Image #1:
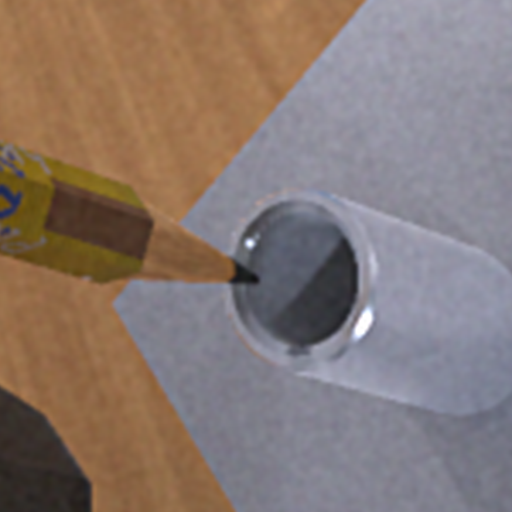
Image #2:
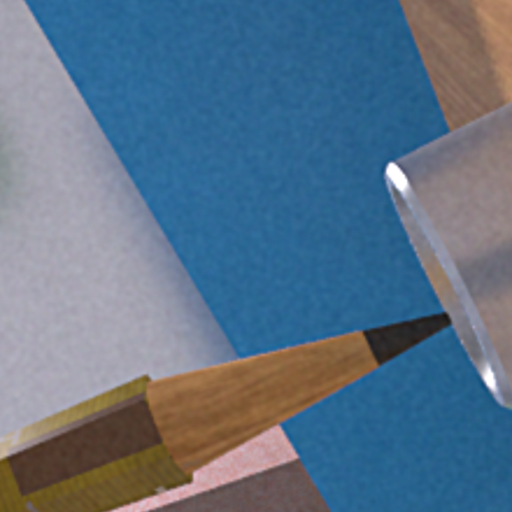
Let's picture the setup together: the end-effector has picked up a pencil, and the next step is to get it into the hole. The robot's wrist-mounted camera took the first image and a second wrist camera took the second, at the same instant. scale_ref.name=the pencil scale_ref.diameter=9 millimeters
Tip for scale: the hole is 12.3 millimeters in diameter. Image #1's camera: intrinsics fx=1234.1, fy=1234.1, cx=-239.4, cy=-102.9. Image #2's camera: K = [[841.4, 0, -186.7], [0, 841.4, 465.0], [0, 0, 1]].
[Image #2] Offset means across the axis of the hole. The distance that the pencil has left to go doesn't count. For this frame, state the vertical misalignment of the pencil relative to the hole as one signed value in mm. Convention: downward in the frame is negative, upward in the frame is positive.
-1.9 mm
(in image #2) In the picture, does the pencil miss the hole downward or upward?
It misses downward in the picture.
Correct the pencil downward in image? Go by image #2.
No
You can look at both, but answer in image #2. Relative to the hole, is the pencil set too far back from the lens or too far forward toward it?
Too far back from the lens, 3.5 mm.
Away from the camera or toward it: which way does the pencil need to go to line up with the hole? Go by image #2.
toward
